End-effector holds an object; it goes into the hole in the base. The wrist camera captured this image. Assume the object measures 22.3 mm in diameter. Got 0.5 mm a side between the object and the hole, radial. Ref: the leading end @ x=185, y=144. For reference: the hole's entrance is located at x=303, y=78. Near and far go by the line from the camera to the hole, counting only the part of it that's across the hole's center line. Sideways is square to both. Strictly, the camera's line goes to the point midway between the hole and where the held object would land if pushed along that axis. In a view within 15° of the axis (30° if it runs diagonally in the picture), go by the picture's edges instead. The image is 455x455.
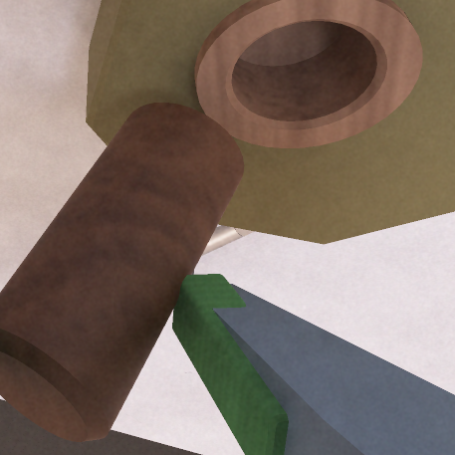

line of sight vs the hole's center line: 42°
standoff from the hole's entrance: 7.8 mm
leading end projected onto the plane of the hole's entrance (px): x=181, y=115
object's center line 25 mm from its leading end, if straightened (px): x=198, y=258
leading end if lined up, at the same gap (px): x=313, y=108
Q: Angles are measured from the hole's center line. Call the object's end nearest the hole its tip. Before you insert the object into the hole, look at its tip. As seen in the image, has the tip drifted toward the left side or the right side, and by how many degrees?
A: The right side, 25 degrees
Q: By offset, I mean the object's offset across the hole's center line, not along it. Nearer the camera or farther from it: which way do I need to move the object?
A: Nearer the camera.
